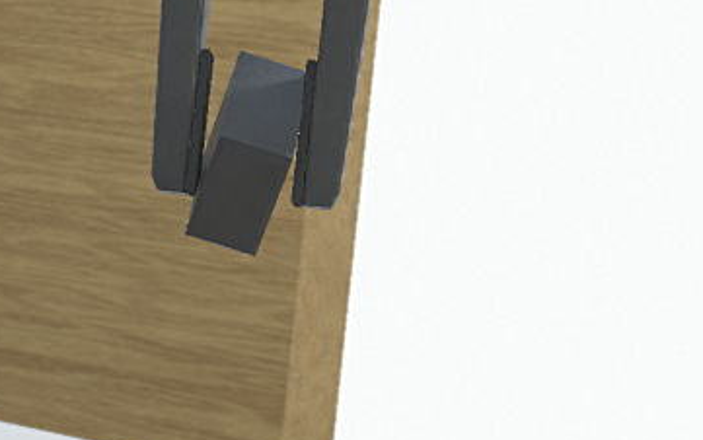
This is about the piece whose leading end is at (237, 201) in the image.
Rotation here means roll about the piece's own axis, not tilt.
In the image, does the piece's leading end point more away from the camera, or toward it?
toward
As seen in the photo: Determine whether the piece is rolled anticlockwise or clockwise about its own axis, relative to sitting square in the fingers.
clockwise
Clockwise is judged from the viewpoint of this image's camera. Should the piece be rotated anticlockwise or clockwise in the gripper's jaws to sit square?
anticlockwise
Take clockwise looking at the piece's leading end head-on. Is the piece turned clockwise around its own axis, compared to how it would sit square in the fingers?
yes
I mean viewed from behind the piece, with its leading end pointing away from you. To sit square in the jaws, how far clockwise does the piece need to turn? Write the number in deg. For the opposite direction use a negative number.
14
